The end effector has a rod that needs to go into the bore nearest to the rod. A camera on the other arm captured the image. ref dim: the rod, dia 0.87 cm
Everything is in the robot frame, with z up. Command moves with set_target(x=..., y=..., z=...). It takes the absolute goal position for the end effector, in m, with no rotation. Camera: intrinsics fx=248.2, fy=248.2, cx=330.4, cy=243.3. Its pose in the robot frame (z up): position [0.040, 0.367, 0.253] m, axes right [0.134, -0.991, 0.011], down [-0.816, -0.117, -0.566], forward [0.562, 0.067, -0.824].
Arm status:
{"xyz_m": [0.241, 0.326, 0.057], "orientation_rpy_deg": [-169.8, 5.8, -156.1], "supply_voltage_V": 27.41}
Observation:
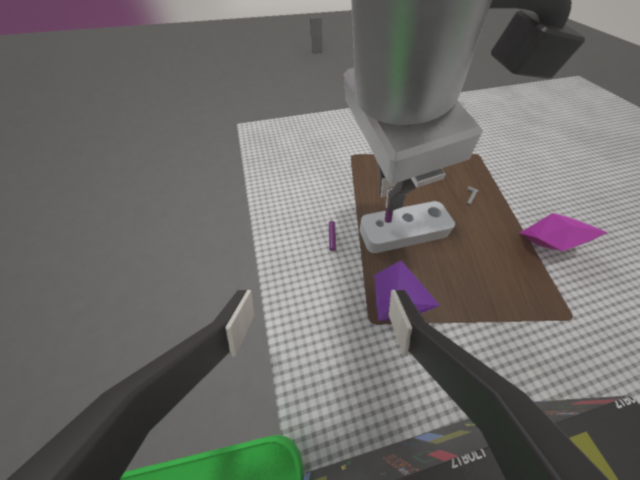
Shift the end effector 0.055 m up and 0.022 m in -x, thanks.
set_target(x=0.219, y=0.326, z=0.112)
